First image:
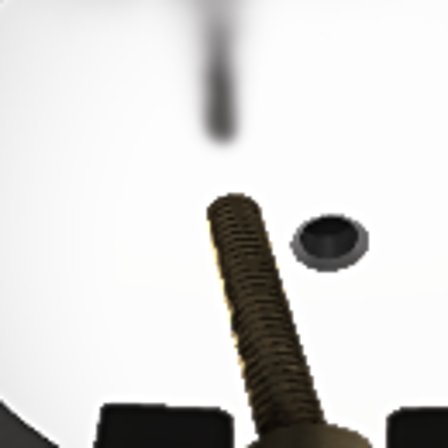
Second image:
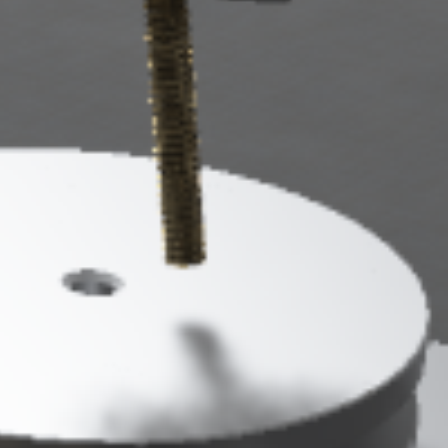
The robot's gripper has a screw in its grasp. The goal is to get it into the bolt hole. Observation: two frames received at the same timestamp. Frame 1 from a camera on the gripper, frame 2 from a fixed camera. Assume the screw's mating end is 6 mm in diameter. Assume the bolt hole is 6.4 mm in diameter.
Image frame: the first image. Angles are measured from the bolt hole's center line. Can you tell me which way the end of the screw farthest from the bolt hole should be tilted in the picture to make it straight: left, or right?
Left
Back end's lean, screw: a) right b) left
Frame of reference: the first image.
a
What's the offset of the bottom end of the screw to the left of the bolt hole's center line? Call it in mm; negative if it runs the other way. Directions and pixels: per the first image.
10
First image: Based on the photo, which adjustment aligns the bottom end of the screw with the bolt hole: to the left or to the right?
right
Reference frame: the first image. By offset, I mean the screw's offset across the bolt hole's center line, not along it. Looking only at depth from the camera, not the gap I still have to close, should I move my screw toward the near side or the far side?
Toward the far side.
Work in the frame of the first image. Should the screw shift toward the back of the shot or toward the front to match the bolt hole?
Toward the back
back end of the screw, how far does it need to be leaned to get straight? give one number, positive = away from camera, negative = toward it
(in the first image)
-4°
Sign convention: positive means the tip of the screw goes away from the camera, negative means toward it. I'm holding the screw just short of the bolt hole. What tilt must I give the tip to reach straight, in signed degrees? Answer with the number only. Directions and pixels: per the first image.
4
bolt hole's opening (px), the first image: (330, 243)
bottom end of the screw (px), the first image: (232, 212)
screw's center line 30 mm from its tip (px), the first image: (283, 401)
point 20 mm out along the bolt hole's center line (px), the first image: (346, 348)
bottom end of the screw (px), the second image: (185, 260)
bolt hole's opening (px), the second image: (93, 282)
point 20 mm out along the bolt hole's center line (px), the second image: (100, 144)
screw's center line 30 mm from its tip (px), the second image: (169, 43)
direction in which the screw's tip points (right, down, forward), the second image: [0.03, 0.88, 0.48]
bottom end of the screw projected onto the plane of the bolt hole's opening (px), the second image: (181, 311)
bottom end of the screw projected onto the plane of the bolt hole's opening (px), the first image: (231, 177)
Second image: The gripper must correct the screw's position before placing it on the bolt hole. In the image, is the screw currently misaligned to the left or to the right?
To the right
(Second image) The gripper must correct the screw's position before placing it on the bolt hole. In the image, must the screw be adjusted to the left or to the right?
To the left
